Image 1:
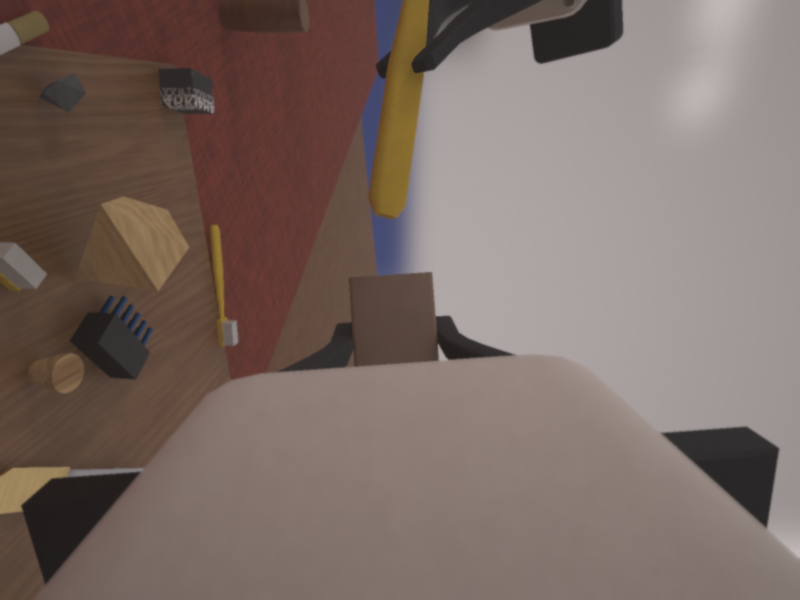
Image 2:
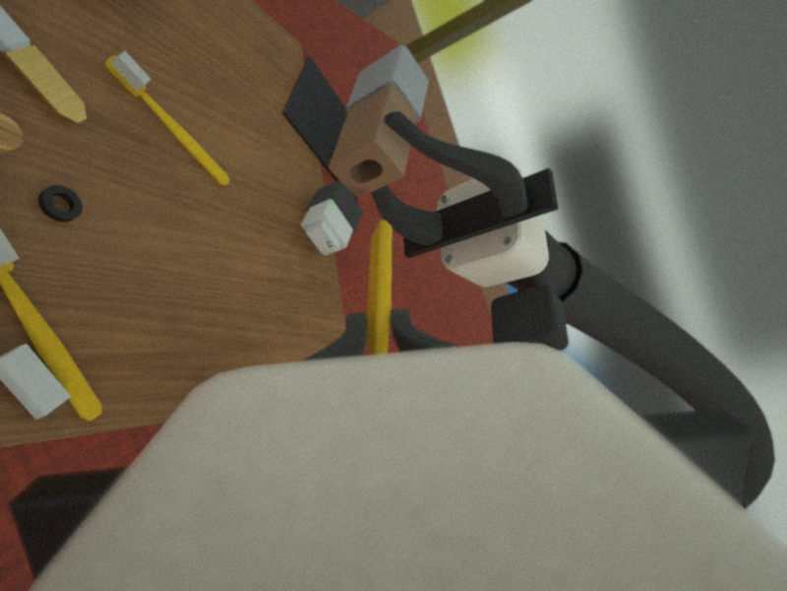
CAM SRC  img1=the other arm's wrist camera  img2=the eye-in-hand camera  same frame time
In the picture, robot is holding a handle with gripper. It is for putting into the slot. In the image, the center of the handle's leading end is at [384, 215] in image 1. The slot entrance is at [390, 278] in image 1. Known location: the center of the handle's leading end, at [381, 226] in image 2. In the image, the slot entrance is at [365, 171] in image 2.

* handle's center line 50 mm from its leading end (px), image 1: [409, 45]
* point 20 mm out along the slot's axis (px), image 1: [386, 214]
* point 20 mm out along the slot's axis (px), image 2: [354, 209]
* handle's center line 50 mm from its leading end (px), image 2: [377, 333]
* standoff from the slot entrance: 15.4 mm
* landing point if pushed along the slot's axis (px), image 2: [388, 198]
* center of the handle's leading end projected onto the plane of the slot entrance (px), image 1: [388, 271]
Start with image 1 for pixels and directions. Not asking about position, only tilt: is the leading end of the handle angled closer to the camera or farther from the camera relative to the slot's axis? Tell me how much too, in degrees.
closer, 1°
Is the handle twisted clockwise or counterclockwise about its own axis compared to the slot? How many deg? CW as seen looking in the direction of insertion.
counterclockwise, 28°
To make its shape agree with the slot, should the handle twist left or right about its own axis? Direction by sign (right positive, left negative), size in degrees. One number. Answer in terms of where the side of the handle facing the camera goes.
-28
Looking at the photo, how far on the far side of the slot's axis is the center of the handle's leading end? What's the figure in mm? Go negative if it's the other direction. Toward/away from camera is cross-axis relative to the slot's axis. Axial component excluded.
-15.0
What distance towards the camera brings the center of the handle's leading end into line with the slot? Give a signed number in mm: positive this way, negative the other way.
-15.0
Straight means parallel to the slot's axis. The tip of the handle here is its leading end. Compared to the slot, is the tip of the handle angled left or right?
Left.
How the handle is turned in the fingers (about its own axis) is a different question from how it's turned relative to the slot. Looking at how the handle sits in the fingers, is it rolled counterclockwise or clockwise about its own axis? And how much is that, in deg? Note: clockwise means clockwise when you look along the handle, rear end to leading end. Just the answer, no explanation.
clockwise, 27°
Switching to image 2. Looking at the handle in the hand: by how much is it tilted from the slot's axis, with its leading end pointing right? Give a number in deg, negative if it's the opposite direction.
-7
